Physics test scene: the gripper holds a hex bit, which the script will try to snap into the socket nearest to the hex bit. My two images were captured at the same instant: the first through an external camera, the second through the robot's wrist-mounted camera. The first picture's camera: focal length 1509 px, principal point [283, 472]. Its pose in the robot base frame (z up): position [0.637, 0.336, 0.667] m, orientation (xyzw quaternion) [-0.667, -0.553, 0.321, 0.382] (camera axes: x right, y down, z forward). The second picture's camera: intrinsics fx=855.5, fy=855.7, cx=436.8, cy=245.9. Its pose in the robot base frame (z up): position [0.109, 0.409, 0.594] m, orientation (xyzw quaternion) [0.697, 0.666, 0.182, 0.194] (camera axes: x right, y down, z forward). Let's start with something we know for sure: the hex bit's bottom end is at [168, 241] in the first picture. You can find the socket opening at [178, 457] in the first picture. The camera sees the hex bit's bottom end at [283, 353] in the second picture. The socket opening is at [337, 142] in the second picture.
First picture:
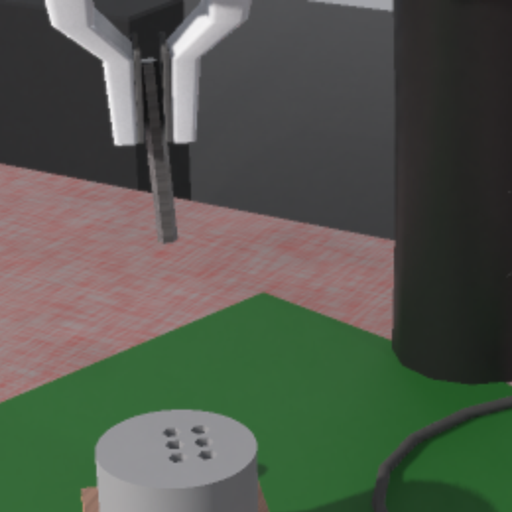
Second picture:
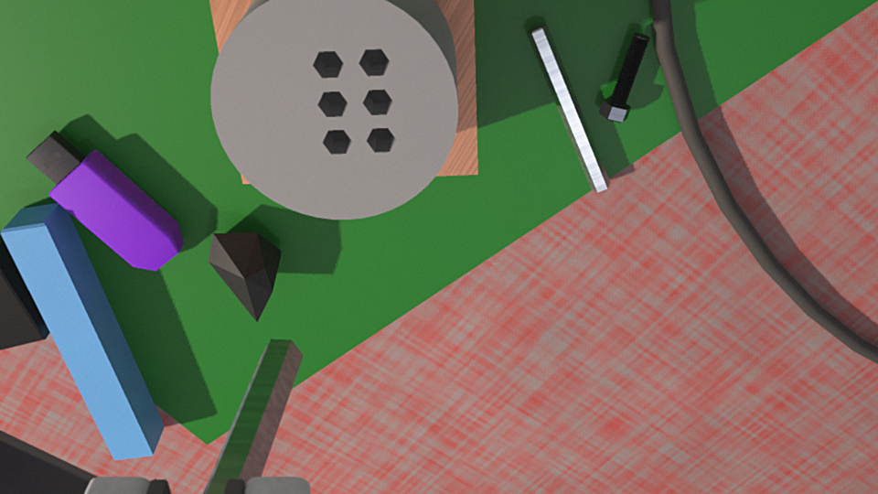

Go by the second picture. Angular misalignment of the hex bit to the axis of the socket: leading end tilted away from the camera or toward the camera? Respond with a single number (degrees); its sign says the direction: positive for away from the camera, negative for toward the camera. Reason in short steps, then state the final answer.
If it were straight, the hex bit would be seen about 39° from end-on
It's seen about 38° from end-on
Its tail end leans 39 - 38 = 1° toward the camera, so its leading end points away from the camera
So: 1
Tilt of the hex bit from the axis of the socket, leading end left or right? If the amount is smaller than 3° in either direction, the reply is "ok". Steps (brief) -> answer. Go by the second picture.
Leading end at [283, 353]
20 mm back along its center line: [249, 440]
If it were straight, that would be at [259, 446]
The difference has a component of 11.1 px left
At about 7.67 px/mm, that's 11.1 / 7.67 = 1.4 mm
Its tail end leans asin(1.4 / 20) = 4° that way, so its leading end points right
So: right
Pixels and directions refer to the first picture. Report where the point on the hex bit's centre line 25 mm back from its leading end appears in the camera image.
[159, 163]
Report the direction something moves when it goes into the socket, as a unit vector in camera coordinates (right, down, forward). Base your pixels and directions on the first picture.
[0.01, 0.86, 0.50]
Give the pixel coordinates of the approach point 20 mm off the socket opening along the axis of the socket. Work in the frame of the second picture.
[327, 180]
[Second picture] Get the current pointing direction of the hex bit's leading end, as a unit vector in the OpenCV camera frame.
[0.06, -0.47, 0.88]
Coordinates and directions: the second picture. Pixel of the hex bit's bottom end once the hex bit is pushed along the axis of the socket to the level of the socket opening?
[337, 141]
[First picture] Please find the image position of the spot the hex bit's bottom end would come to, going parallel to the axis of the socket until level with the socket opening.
[178, 457]
